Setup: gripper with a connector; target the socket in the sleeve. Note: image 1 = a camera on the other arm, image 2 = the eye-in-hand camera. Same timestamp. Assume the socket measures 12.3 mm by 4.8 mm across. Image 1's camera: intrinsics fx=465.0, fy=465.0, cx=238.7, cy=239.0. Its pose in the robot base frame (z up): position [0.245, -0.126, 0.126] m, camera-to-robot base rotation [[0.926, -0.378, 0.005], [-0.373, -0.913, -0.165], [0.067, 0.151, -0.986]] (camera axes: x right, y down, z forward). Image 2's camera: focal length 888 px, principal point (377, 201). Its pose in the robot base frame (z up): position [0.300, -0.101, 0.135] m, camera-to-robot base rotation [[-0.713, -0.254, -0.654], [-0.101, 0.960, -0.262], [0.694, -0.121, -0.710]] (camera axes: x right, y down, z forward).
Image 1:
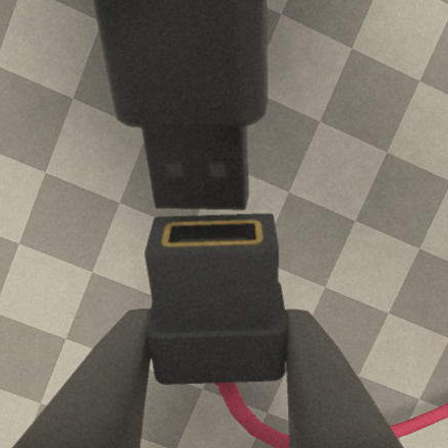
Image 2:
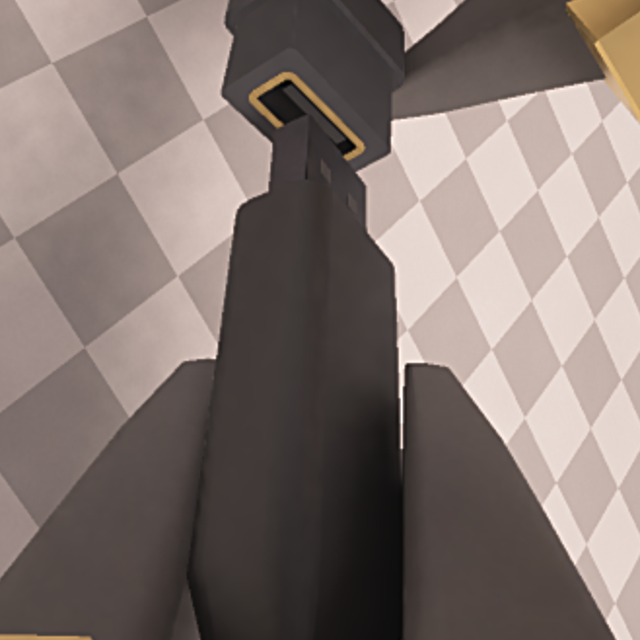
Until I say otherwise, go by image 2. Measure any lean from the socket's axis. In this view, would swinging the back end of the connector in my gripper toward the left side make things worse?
No
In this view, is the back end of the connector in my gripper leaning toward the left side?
No
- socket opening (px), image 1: (212, 233)
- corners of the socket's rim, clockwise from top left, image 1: (171, 225), (255, 223), (256, 240), (167, 243)
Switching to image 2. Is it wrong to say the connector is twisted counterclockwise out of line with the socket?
Yes
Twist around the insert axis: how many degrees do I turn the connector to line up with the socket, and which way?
8°, counterclockwise
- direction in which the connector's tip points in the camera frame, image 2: [-0.02, -0.71, 0.71]
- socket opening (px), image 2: (308, 123)
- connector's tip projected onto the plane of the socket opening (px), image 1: (205, 239)
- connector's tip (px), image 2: (321, 158)
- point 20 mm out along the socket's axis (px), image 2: (292, 259)
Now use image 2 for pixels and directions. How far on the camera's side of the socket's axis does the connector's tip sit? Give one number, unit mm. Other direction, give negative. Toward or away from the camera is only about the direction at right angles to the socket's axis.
1
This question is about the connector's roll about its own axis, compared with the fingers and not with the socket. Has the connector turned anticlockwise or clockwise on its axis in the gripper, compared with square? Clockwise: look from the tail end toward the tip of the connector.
anticlockwise
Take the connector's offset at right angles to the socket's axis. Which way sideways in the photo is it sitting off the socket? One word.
right
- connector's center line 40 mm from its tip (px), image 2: (306, 520)
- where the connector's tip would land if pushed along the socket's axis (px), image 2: (325, 121)
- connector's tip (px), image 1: (202, 201)
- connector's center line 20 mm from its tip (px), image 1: (186, 40)
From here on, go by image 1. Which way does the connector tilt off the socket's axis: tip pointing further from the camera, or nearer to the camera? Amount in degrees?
further, 2°
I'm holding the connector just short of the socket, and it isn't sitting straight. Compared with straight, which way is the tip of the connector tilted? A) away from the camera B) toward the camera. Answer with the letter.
A
